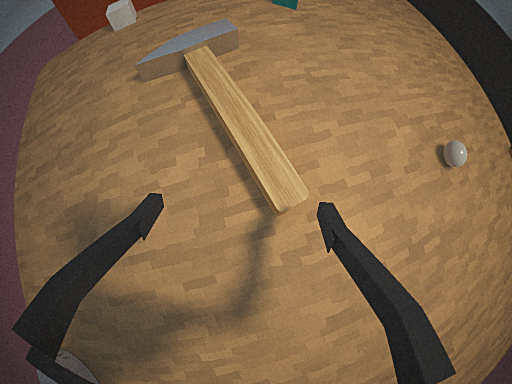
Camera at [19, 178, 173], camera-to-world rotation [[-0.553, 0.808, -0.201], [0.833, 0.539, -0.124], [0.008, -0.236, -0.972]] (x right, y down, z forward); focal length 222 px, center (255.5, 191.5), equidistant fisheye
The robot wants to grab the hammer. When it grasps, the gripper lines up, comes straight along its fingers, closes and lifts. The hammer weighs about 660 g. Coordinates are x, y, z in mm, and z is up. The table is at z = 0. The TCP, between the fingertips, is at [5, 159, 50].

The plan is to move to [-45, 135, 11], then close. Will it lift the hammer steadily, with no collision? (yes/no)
no

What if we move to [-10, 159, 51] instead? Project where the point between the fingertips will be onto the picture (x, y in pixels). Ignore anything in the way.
[253, 183]

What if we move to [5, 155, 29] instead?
[236, 207]

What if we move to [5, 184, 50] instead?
[276, 230]

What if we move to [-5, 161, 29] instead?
[251, 199]

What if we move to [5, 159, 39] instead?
[239, 208]

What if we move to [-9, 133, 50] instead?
[217, 161]

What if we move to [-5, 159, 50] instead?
[248, 190]
